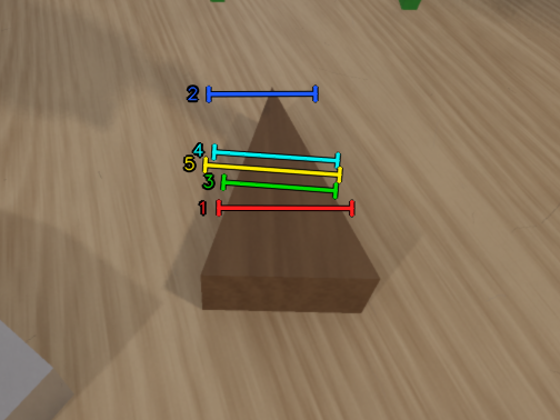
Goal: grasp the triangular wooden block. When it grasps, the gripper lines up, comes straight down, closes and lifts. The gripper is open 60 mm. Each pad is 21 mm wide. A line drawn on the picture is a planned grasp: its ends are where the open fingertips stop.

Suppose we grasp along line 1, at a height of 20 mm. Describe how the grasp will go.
It's held firmly, and lifts cleanly.
